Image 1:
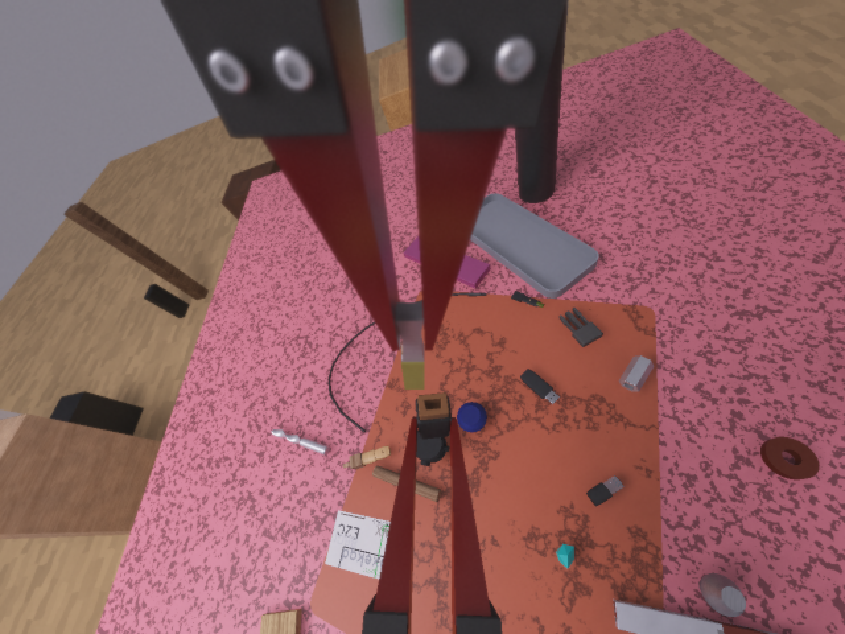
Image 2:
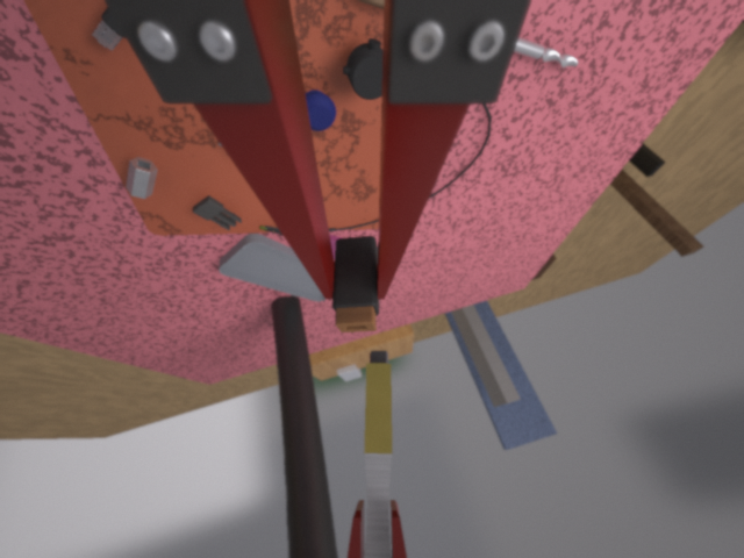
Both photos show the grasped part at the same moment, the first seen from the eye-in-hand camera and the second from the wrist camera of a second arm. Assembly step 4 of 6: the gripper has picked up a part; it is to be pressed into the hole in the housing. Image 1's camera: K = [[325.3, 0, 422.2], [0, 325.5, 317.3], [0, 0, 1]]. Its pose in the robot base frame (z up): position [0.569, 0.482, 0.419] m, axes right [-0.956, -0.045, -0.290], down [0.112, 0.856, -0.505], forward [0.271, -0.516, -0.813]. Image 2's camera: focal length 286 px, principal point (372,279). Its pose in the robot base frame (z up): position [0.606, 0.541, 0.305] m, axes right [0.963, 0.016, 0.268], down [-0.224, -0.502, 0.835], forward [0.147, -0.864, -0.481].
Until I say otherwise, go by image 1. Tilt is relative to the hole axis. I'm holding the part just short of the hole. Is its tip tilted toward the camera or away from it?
Away from the camera.

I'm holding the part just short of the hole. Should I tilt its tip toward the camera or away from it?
Toward the camera.

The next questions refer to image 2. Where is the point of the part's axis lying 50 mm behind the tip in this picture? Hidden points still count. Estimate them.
(378,511)

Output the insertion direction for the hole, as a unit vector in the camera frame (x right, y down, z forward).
[-0.01, -0.89, 0.46]

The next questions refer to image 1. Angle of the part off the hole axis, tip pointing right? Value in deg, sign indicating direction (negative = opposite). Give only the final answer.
-1.5

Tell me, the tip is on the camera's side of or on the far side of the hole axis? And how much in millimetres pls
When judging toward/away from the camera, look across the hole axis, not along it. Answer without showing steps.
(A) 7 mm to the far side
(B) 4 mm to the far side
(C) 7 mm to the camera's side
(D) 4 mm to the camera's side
A

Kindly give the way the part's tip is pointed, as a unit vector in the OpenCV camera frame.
[0.01, 0.54, 0.84]

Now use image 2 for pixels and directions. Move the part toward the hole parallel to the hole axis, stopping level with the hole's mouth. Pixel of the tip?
(378,332)

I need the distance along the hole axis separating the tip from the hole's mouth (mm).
8 mm

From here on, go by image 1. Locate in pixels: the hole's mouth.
(433,403)

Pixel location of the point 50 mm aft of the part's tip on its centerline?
(411,334)

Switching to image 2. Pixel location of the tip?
(379,351)

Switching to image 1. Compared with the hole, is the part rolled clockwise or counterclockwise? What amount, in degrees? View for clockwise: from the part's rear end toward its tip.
clockwise, 5.6 degrees

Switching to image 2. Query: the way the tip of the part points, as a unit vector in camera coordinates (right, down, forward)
[0.02, -0.88, 0.48]

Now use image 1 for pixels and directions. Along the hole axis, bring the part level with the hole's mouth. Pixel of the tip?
(415,391)

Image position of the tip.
(415,385)

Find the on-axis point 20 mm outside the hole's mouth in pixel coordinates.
(432,388)

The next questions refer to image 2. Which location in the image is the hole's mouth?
(356,328)

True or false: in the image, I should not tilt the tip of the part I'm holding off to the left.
False

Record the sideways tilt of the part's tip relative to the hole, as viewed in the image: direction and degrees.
Right, 1.7°
